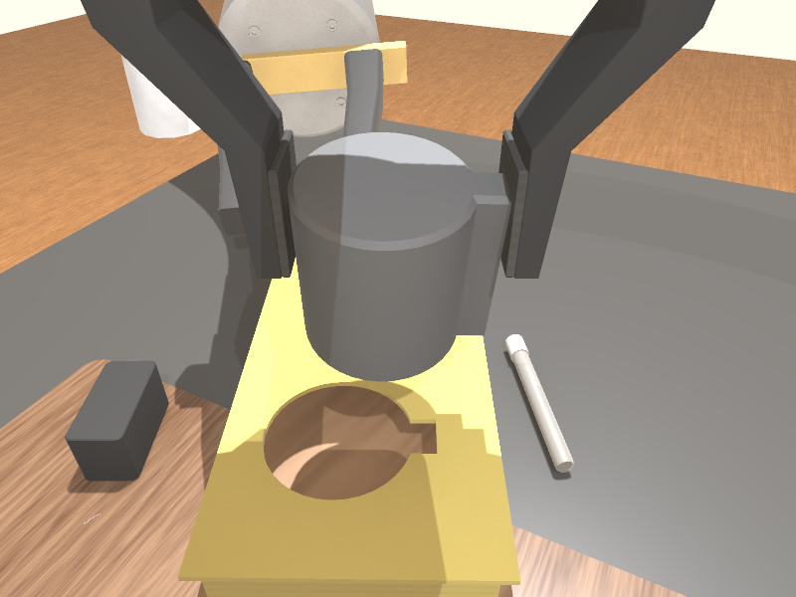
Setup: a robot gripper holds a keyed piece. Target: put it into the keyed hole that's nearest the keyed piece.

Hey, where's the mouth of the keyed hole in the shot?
(338,435)

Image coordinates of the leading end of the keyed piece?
(381,321)

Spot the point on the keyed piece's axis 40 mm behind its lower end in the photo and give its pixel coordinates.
(383,192)

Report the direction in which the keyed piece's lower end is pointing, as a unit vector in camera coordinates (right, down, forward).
[-0.03, 0.68, 0.73]

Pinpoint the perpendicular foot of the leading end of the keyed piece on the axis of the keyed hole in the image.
(331,351)

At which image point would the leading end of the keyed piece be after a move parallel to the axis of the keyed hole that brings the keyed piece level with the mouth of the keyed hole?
(383,403)

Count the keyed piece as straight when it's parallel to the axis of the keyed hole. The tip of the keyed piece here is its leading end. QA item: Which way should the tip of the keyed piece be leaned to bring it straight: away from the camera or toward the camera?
The tip should be leaned 11° toward the camera.

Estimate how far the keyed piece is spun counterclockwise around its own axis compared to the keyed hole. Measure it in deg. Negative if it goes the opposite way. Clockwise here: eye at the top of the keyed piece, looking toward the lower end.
1

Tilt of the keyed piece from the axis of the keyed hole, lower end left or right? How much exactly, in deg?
Left, 1 degree

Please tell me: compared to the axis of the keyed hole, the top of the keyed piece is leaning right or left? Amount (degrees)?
Right, 1 degree

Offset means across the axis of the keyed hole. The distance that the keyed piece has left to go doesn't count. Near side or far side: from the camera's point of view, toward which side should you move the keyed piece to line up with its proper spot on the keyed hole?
Near side
